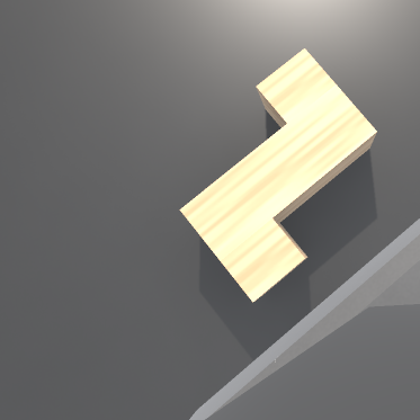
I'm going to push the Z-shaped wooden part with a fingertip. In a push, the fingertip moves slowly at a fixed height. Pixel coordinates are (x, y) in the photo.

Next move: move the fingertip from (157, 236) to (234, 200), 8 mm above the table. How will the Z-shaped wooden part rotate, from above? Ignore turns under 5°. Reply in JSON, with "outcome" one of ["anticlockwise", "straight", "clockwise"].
{"outcome": "straight"}

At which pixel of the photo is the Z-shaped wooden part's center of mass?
(283, 176)

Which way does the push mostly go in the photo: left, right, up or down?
right
